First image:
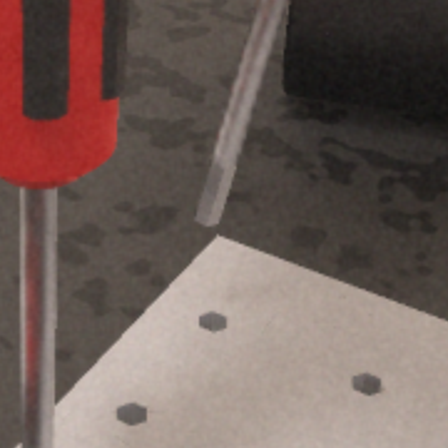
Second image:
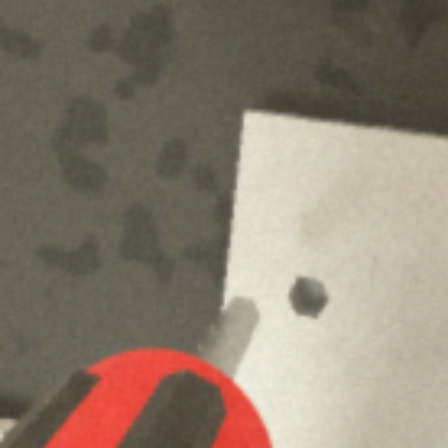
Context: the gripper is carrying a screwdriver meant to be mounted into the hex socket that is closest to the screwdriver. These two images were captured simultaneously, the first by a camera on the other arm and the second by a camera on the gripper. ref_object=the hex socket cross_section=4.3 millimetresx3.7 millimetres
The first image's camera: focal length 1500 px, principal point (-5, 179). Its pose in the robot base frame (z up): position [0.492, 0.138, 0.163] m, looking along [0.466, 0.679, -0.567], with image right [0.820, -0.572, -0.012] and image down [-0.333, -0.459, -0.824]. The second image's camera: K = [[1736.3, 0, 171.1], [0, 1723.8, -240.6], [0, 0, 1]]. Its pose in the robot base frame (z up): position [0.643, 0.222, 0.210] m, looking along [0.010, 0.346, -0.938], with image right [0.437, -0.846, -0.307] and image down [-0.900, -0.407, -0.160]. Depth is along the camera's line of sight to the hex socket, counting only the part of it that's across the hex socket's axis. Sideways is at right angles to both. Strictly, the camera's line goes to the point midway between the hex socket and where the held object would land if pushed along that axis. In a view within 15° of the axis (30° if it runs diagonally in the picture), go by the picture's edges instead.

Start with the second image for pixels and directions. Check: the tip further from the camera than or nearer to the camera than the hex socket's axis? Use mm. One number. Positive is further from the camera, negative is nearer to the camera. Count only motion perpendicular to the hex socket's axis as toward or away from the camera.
+1.9
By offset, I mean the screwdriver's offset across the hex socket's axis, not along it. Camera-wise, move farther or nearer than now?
Nearer
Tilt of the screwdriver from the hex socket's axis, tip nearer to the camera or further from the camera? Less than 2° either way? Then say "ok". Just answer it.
Further
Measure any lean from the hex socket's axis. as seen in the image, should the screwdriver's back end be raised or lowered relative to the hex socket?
it should be raised.
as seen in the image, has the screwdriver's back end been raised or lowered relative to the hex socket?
it's been lowered.
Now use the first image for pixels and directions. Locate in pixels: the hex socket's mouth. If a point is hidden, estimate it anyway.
(213, 321)
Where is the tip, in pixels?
(205, 218)
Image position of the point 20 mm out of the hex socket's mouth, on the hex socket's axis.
(224, 198)
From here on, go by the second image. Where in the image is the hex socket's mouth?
(307, 297)
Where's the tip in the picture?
(241, 314)
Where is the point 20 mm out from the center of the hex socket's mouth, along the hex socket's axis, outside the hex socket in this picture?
(255, 326)
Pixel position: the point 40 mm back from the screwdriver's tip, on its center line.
(188, 413)
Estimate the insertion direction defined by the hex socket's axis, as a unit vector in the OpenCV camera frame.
[0.31, 0.16, 0.94]
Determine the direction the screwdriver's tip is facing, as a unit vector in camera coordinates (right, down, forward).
[0.13, 0.14, 0.98]
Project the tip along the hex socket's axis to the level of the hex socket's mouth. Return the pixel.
(284, 291)
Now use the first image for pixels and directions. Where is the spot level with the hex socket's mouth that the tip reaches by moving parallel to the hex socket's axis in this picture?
(197, 314)
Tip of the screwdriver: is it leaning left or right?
Left.
